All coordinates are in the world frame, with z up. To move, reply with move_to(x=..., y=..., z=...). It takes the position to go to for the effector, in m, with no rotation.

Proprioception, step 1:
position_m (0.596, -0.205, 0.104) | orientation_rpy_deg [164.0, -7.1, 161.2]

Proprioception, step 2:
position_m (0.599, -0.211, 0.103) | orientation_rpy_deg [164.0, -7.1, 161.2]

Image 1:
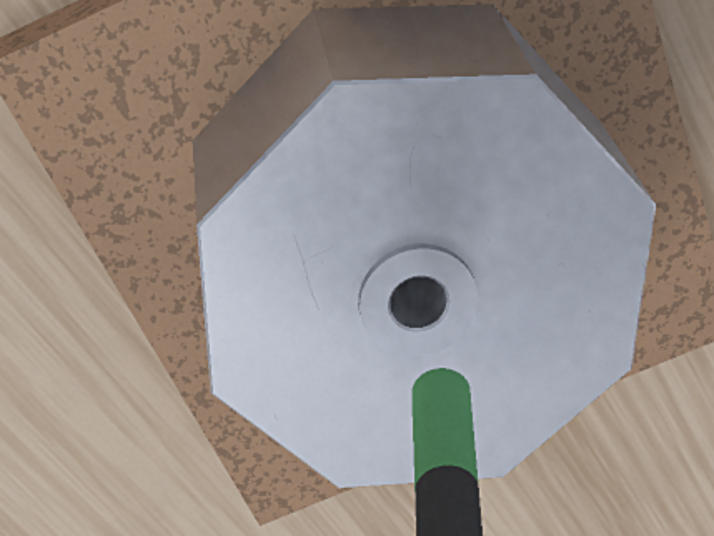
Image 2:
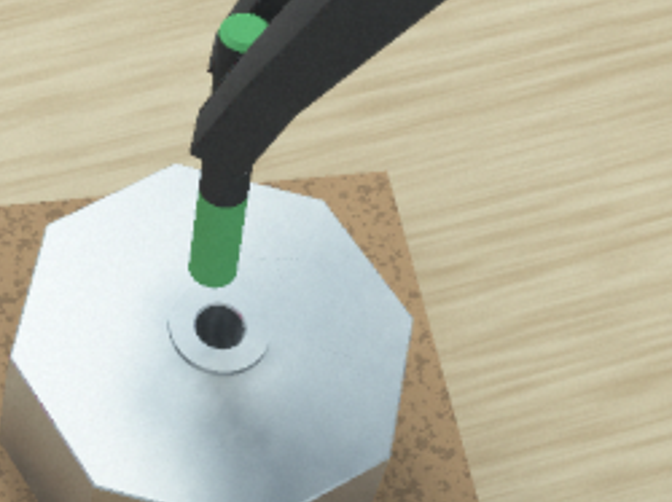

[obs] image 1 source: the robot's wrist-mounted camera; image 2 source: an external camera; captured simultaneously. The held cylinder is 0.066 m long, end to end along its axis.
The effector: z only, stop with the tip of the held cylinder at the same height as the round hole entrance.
move_to(x=0.599, y=-0.211, z=0.084)

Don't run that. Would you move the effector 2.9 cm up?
move_to(x=0.599, y=-0.211, z=0.132)

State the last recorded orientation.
[164.0, -7.1, 161.2]
